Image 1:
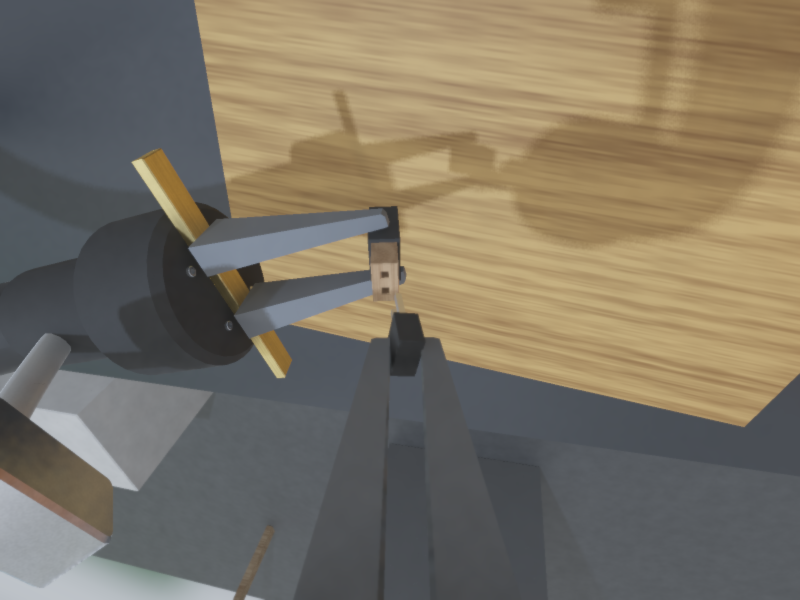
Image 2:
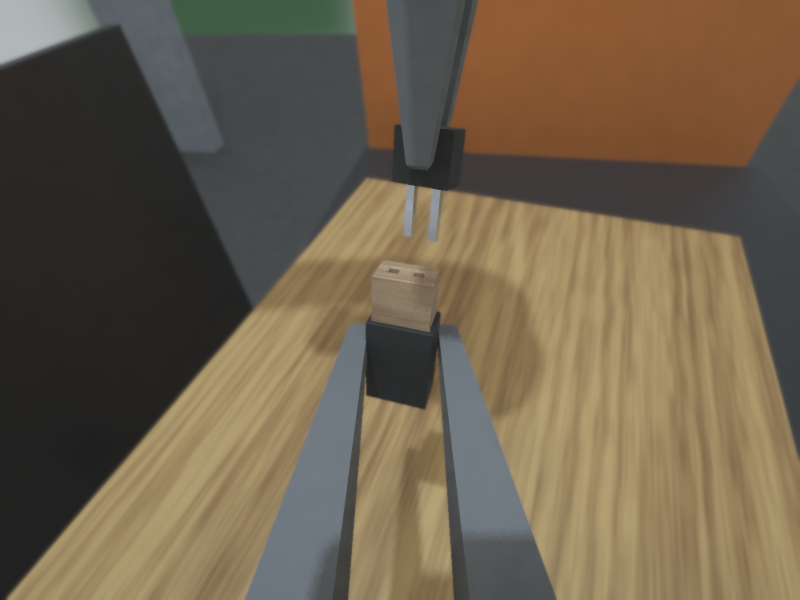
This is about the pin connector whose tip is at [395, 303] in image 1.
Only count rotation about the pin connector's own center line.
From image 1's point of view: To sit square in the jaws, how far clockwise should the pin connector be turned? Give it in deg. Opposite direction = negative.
-12

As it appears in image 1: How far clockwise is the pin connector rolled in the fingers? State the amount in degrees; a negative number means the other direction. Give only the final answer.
12

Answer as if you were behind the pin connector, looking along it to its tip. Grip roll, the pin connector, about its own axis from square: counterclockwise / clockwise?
clockwise
